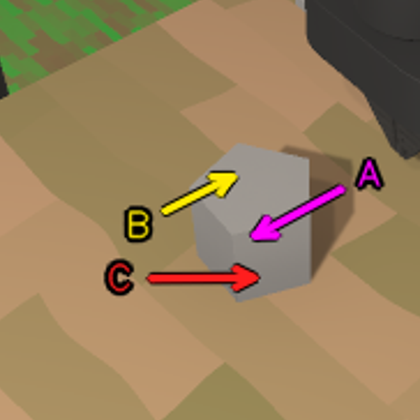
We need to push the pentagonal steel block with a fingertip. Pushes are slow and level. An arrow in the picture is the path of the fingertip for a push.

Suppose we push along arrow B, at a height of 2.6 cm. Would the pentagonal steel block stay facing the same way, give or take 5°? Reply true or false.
false
